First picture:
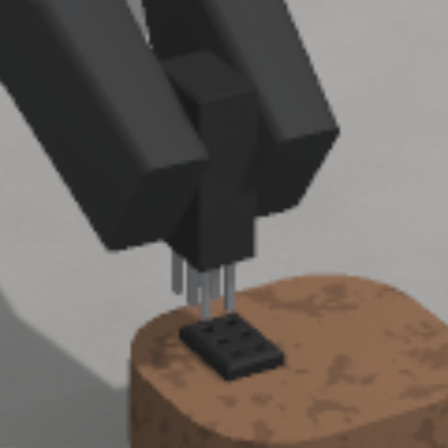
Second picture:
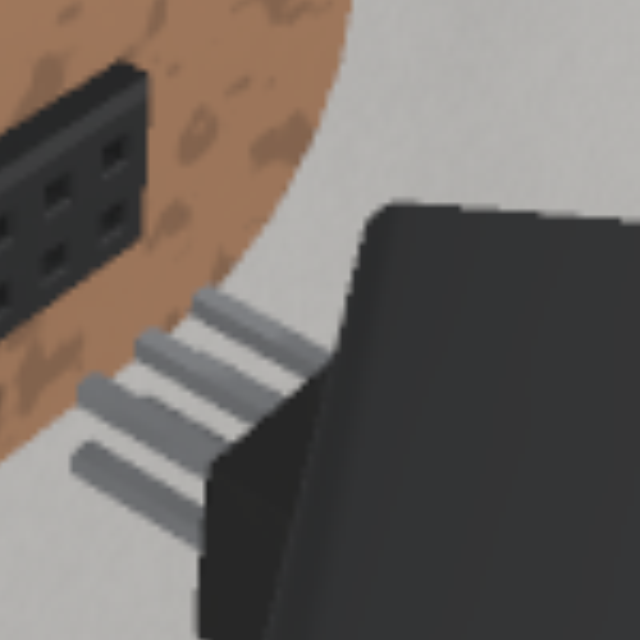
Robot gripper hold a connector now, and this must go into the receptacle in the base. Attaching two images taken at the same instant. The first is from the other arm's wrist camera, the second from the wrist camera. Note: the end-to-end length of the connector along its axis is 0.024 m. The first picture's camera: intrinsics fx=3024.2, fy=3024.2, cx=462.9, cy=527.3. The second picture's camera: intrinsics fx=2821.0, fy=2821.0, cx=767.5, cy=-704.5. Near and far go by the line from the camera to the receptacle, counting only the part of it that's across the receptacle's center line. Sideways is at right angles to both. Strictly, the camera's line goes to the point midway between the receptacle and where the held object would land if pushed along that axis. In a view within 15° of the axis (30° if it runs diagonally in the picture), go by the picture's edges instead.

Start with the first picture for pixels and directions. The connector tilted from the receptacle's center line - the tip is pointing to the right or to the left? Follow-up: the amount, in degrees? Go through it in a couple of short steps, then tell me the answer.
Tip at (203, 301)
20 mm back along its center line: (204, 110)
If it were straight, that would be at (207, 108)
The difference has a component of 3.3 px to the left
At about 11.13 px/mm, that's 3.3 / 11.13 = 0.3 mm
Its tail end leans asin(0.3 / 20) = 1° that way, so its tip points to the right
So: right, 1 degree
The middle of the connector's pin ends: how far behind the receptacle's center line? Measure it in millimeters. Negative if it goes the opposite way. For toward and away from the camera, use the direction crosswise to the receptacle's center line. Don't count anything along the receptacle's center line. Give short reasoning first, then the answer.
The first picture: tip at (203, 301), receptacle at (232, 337)
The second picture: tip at (140, 376), receptacle at (57, 228)
Let g be the gap along the axis, d the offset away from the first picture's camera, and s the offset to the right in the first picture
s ≈ -2.8 mm
In the first picture it looks 3.3 mm out along the axis: 0.86 g + 0.51 d = 3.3
In the second picture it looks 4.5 mm out along the axis: 0.84 g - 0.53 d - 0.13 s = 4.5
Solving: g = 4.4 mm, d = -0.9 mm
So: -0.9
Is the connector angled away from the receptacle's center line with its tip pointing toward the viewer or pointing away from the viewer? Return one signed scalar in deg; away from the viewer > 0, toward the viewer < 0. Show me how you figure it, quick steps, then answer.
If it were straight, the connector would be seen about 60° from end-on
It's seen about 59° from end-on
Its tail end leans 60 - 59 = 1° toward the viewer, so its tip points away from the viewer
So: 1
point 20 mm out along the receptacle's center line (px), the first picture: (237, 148)
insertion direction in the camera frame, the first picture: [-0.07, 0.83, 0.56]
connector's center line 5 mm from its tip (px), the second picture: (267, 449)
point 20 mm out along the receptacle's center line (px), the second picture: (583, 513)
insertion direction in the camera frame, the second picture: [-0.85, -0.25, 0.45]
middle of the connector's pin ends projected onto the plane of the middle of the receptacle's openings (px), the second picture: (36, 317)
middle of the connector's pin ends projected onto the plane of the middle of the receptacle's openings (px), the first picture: (202, 340)
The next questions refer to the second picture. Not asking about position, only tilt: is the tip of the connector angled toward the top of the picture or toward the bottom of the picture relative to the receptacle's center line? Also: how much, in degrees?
0 degrees
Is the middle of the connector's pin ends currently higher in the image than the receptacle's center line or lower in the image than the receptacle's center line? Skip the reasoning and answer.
lower
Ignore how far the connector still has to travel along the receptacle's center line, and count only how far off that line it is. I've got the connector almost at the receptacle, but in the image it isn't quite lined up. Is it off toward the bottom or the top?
bottom
